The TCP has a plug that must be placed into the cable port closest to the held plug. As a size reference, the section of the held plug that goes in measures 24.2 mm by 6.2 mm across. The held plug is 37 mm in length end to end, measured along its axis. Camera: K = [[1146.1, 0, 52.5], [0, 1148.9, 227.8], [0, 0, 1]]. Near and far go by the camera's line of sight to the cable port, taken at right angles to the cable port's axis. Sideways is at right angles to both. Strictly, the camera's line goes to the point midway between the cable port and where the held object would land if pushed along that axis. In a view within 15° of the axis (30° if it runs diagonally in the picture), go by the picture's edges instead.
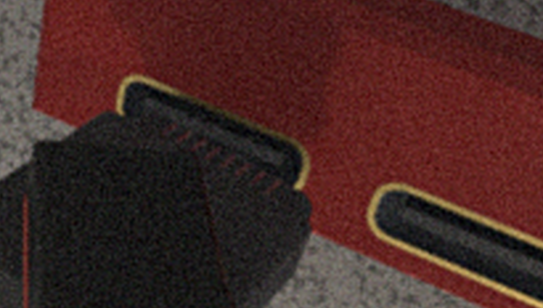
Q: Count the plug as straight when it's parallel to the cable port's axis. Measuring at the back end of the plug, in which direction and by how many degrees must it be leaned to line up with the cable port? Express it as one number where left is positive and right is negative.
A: -5°

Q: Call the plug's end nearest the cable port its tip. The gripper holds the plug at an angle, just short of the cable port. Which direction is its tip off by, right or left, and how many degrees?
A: Right, 5 degrees

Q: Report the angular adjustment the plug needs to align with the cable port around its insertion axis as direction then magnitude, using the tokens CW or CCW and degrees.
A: CCW 3

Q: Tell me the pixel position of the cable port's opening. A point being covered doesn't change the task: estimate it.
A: (209, 134)

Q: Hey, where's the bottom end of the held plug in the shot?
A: (222, 170)

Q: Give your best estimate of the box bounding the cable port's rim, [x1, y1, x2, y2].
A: [123, 82, 303, 188]

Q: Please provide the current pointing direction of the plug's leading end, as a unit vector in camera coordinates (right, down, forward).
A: [0.58, -0.43, 0.69]

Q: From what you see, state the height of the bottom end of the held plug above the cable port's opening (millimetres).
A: 5.6 mm

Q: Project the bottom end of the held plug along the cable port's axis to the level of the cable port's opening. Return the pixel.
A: (240, 149)
